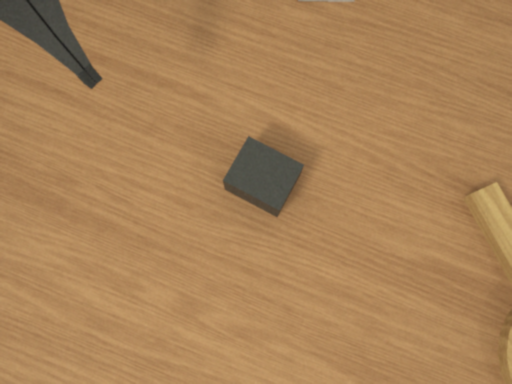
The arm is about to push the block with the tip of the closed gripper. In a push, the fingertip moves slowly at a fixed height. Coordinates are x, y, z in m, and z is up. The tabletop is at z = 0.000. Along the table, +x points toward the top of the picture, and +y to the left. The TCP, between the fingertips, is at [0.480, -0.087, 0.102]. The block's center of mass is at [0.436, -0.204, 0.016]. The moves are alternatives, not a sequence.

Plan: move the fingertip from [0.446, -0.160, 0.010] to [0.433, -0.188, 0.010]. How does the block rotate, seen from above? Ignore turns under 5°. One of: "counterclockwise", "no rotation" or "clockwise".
counterclockwise

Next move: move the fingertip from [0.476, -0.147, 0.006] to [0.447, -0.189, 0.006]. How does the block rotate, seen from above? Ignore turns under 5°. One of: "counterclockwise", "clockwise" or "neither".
neither

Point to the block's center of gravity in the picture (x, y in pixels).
[263, 177]

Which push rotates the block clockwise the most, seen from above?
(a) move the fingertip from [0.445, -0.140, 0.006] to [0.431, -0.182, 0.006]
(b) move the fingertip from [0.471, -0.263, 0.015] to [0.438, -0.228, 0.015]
(b)

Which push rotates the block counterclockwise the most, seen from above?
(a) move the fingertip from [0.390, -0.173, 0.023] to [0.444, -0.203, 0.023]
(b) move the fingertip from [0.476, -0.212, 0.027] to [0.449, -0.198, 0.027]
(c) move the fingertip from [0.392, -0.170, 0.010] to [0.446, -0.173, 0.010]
(b)

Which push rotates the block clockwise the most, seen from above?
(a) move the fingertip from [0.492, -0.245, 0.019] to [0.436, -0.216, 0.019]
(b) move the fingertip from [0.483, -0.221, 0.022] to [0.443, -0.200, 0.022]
(a)
